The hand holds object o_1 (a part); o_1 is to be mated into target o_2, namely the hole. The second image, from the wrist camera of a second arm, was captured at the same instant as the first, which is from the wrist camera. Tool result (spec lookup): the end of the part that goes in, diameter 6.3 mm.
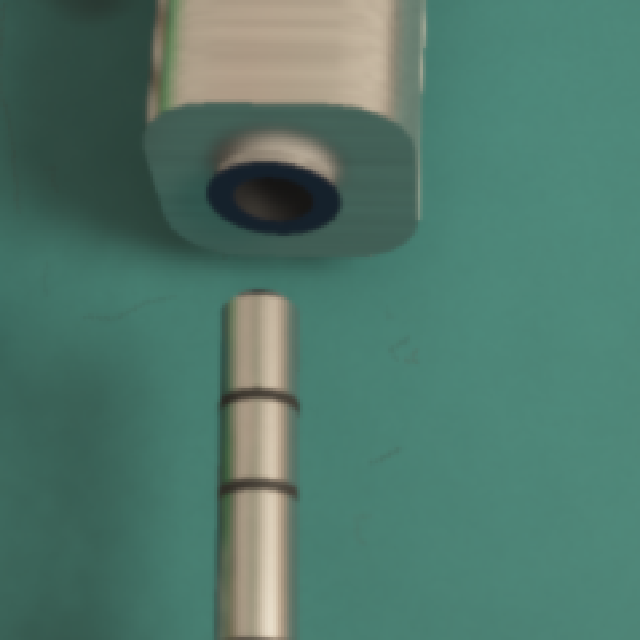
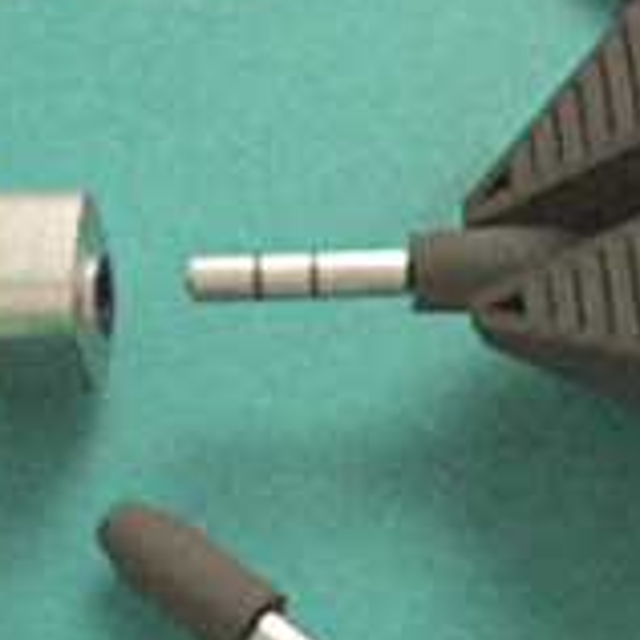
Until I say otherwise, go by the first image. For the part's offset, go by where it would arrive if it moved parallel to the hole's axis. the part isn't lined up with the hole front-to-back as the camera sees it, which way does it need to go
back, away from the camera

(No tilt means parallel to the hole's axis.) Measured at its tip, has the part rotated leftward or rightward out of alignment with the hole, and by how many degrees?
Leftward, 3°

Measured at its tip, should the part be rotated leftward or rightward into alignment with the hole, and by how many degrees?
Rightward, 3°
